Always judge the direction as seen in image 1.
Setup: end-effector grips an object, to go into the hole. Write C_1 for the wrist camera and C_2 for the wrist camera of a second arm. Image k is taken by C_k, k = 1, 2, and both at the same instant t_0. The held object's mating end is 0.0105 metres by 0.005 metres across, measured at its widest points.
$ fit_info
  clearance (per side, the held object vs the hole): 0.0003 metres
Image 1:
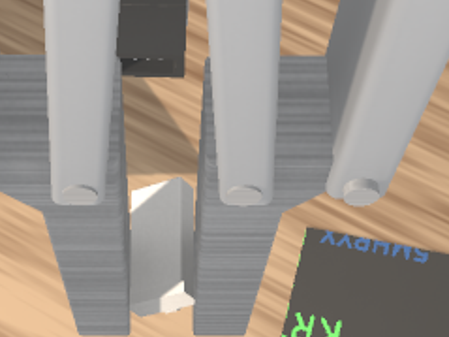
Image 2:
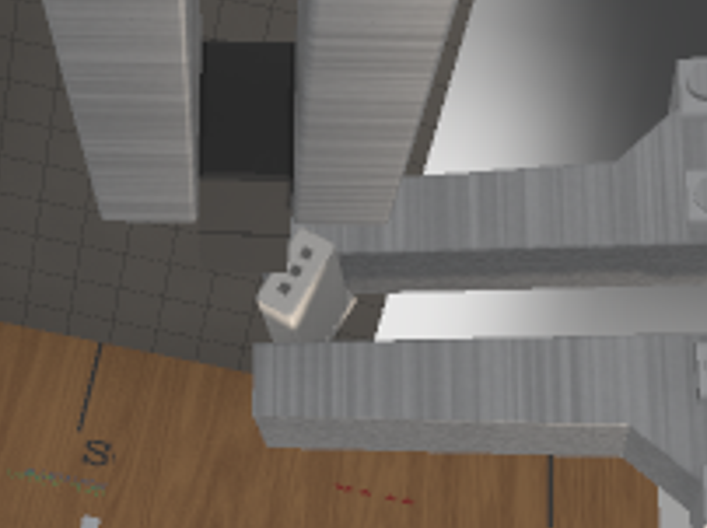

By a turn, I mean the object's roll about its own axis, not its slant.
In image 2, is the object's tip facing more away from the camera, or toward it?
toward

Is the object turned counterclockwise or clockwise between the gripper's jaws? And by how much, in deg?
counterclockwise, 31°
